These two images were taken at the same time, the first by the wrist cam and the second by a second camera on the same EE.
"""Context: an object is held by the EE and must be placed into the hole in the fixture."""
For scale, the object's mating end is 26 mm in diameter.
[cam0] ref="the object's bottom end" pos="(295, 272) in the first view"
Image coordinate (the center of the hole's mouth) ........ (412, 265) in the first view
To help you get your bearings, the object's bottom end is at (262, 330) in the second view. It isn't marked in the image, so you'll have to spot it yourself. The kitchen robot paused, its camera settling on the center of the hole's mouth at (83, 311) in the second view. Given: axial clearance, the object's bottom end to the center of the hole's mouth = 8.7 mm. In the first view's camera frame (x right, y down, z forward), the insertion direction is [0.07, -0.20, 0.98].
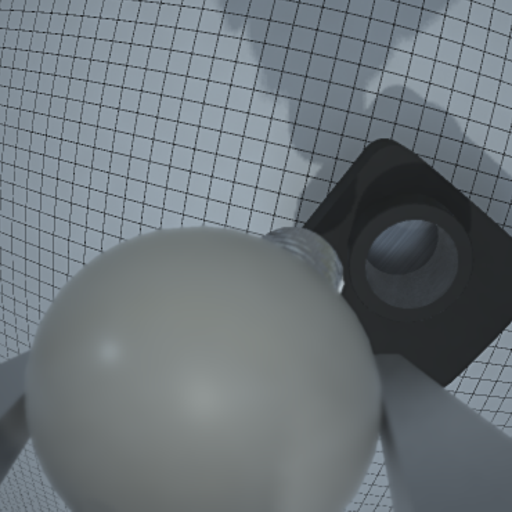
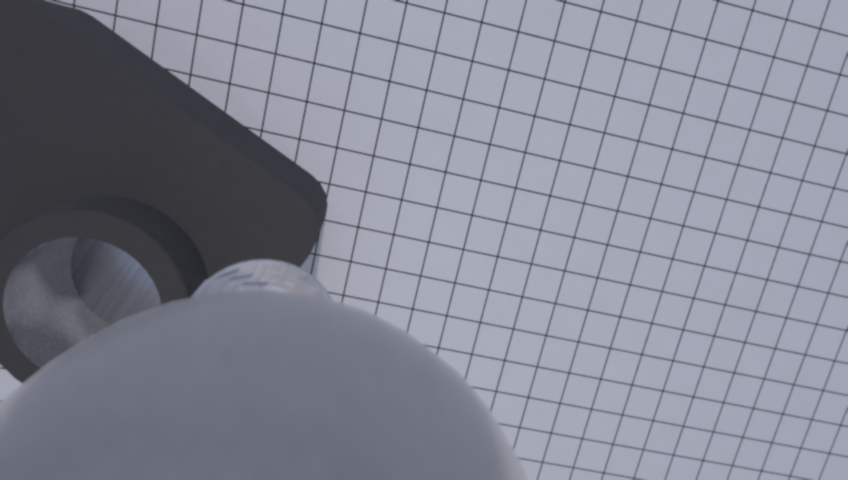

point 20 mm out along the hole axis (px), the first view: (426, 296)
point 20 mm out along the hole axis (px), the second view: (24, 357)
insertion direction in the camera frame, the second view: [-0.07, -0.23, 0.97]
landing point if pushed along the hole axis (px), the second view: (270, 312)
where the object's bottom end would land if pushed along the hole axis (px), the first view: (298, 261)

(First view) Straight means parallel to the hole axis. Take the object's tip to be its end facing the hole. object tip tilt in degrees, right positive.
8

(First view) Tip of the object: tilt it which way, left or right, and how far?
8° to the left

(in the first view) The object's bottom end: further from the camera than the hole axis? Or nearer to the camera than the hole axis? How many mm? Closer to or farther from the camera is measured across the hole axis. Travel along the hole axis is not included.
nearer, 5.4 mm

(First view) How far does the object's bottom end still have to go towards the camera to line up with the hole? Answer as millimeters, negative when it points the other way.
-5.4

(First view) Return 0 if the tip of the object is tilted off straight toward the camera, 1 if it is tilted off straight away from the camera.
1

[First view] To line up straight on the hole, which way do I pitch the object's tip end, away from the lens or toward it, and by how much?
Toward the lens, 3°
